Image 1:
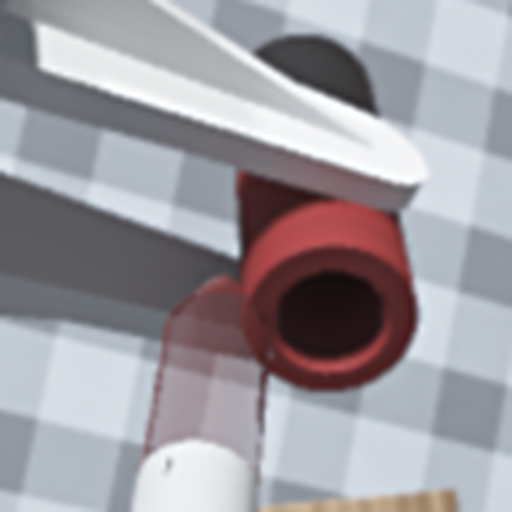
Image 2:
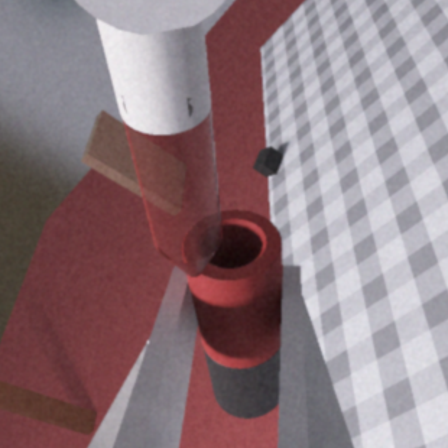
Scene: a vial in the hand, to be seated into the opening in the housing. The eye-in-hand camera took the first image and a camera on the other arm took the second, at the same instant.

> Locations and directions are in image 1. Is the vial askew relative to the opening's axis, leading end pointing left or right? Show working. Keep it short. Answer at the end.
Leading end at (224, 286)
30 mm back along its center line: (203, 446)
If it were straight, that would be at (229, 444)
The difference has a component of 26.6 px left
At about 10.17 px/mm, that's 26.6 / 10.17 = 2.6 mm
Its back end leans asin(2.6 / 30) = 5° that way, so its leading end points right
=> Right
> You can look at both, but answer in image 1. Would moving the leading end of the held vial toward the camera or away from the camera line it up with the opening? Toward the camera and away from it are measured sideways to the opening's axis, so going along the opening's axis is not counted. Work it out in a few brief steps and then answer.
Image 1: leading end at (224, 286), opening at (331, 321)
Image 2: leading end at (194, 271), opening at (232, 242)
Let g be the gap along the axis, d the offset away from image 1's camera, and s the offset to the right in image 1
s ≈ -12.2 mm
In image 1 it looks -5.5 mm out along the axis: 0.54 g + 0.84 d + 0.05 s = -5.5
In image 2 it looks -7.5 mm across the axis (right is positive): 0.94 d - 0.33 s = -7.5
Solving: g = 10.0 mm, d = -12.3 mm
=> Away
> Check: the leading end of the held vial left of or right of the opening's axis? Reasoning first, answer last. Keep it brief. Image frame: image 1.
Leading end at (224, 286), opening at (331, 321)
Gap along the axis ≈ 10.0 mm
Pushed straight in, it lands at (222, 242)
Its miss has a component of 101.4 px left
Scale that way ≈ 8.3 px/mm
Offset = 101.4 / 8.3 = 12.2 mm
=> Left
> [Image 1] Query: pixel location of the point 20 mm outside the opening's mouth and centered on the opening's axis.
(343, 416)
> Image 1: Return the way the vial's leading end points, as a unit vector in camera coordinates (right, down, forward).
[0.00, -0.64, 0.77]
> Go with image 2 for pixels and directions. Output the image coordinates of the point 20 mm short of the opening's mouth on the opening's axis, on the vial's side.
(223, 171)
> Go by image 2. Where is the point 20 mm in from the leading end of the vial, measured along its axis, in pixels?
(181, 195)
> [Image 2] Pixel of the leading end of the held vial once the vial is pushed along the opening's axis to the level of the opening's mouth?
(201, 303)
